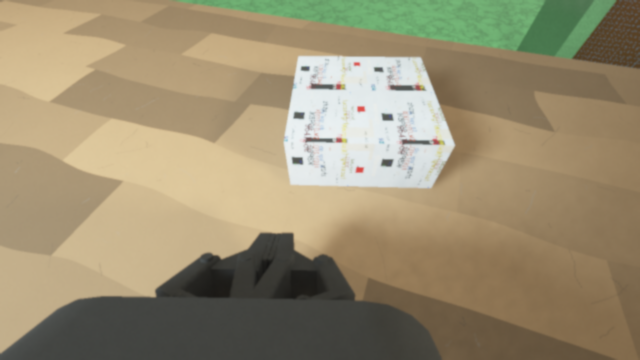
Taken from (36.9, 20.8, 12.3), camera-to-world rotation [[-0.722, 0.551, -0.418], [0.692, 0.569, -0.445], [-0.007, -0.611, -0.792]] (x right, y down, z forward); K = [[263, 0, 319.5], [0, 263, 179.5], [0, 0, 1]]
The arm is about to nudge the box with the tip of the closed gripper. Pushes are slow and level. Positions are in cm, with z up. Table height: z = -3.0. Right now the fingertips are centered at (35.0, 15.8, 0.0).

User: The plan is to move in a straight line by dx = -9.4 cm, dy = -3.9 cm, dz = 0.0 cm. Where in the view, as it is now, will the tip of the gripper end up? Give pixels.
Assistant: (348, 125)

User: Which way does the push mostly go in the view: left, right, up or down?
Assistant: up

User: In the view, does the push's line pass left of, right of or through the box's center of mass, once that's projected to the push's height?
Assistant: Through it

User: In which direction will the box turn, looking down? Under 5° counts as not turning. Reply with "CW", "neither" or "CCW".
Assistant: neither
